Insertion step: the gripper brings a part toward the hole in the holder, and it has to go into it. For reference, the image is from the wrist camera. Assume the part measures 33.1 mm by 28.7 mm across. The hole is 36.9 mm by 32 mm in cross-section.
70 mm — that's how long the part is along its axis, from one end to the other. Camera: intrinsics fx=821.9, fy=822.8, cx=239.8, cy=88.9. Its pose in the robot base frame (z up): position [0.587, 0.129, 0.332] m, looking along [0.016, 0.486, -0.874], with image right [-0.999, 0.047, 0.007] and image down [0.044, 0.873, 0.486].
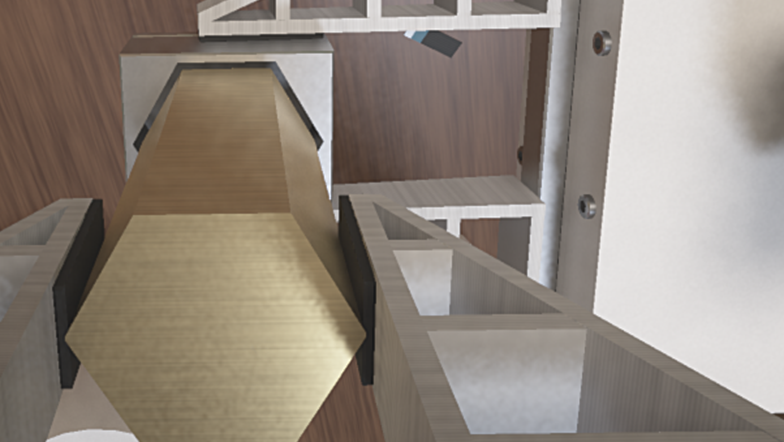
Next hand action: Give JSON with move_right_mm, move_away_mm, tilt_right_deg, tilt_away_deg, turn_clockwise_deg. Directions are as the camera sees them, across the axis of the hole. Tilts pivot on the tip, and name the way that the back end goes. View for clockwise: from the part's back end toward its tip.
{"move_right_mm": 0.0, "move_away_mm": 0.3, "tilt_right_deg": 0, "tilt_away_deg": 0, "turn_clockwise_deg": 0}
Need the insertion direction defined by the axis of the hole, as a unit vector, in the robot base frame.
[0.00, 0.25, -0.97]
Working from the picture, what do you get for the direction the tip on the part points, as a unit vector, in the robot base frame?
[0.00, 0.26, -0.97]
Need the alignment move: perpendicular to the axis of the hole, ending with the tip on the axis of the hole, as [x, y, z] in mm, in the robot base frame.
[0.0, 0.3, 0.1]
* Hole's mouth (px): (228, 143)
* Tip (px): (228, 141)
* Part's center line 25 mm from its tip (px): (225, 188)
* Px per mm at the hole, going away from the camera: 4.9
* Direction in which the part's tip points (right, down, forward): [0.01, -0.24, 0.97]
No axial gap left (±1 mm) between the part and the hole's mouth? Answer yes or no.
Yes
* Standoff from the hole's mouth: 0.3 mm
